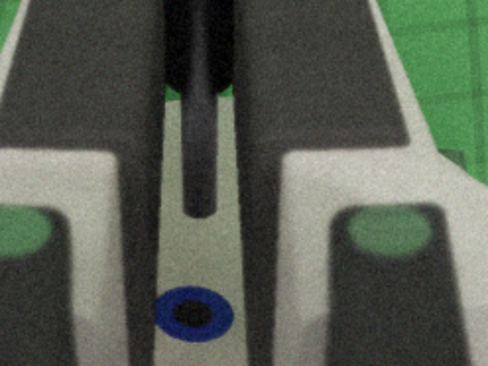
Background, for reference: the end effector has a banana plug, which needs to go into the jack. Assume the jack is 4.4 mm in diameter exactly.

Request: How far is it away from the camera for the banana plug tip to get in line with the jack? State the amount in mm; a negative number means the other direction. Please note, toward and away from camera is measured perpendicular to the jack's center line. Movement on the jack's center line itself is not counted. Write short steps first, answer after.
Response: Leading end at [199, 211], jack at [193, 313]
Gap along the axis ≈ 7.1 mm
Pushed straight in, it lands at [194, 257]
Its miss has a component of 56.0 px away from the camera
Scale that way ≈ 5.96 px/mm
Offset = 56.0 / 5.96 = 9.4 mm
So: -9.4
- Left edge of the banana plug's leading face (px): [187, 211]
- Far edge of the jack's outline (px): [194, 300]
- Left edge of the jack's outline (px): [173, 311]
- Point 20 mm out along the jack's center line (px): [209, 175]
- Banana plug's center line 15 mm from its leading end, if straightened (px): [212, 105]
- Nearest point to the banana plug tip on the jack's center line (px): [198, 267]
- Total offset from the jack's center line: 9.4 mm
